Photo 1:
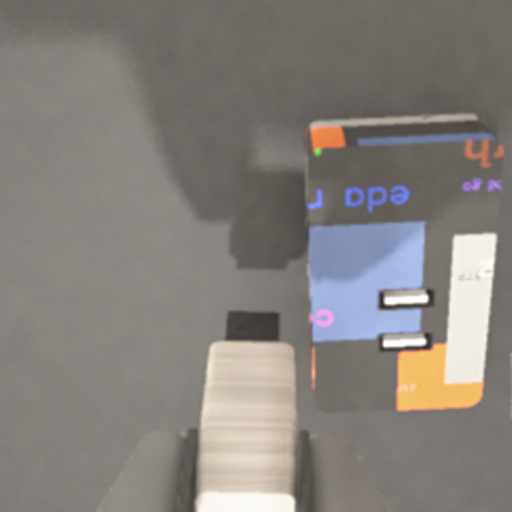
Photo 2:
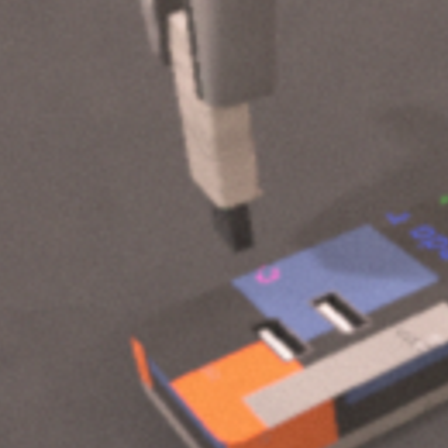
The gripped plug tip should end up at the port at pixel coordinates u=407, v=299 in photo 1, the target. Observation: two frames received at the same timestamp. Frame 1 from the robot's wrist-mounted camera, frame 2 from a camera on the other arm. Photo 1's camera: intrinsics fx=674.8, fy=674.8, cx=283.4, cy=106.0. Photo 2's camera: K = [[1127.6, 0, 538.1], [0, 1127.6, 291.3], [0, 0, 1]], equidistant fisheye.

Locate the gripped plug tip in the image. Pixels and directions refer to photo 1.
(253, 318)
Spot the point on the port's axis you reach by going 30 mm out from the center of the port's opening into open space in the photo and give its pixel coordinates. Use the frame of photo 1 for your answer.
(436, 403)
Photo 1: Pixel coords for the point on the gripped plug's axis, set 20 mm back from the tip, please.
(250, 385)
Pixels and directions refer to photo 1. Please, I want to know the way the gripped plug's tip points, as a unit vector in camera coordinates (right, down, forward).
[-0.01, -0.39, 0.92]
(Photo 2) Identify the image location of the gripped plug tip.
(233, 237)
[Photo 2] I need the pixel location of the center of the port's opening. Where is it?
(339, 312)
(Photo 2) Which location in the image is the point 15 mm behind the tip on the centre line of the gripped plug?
(223, 173)
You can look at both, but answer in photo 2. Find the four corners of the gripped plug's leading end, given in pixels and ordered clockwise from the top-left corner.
(213, 228), (232, 221), (255, 247), (234, 254)
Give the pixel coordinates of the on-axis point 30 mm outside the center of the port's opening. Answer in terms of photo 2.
(324, 168)
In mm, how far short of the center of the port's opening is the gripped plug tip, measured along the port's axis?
0 mm
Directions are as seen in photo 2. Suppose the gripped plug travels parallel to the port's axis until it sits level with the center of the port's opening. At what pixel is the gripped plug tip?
(233, 238)
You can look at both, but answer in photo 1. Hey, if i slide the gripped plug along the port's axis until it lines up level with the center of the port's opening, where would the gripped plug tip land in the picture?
(253, 318)
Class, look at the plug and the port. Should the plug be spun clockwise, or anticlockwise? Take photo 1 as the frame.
anticlockwise
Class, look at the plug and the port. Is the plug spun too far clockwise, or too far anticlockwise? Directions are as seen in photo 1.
clockwise
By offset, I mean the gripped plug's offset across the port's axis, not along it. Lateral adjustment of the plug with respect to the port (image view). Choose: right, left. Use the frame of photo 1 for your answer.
Right
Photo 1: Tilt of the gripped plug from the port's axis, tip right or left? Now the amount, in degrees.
0 degrees
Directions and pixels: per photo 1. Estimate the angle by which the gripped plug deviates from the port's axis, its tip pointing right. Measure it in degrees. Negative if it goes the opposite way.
0
